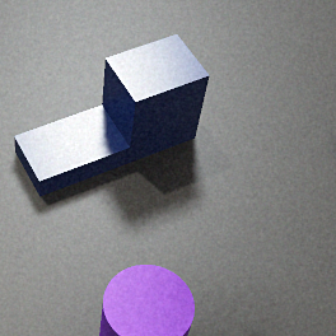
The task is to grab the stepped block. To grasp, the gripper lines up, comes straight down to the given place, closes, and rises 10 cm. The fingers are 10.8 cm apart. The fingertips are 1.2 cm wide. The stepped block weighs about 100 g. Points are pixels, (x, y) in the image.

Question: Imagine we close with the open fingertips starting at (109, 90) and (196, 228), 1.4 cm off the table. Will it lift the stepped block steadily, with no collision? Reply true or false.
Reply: true
